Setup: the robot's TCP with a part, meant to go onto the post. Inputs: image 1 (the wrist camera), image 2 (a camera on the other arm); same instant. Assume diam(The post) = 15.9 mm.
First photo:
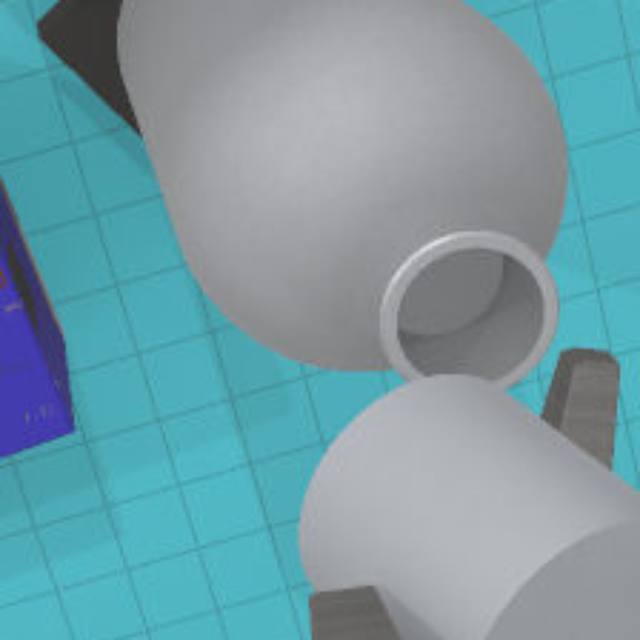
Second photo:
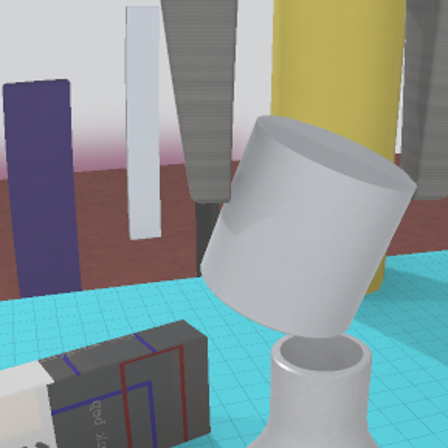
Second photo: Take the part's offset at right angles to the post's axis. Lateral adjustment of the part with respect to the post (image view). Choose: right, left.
Right

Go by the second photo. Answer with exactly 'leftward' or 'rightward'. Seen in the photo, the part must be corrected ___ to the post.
rightward

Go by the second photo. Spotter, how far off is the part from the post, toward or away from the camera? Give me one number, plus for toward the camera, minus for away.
+9.9 mm

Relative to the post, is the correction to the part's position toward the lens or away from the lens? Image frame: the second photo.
Away from the lens

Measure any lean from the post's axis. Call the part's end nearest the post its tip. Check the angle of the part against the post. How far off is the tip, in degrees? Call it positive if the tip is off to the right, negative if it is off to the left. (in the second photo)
-20°

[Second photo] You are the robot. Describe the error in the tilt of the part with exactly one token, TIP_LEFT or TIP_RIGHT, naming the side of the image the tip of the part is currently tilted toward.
TIP_LEFT

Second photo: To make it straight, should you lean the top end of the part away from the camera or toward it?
away
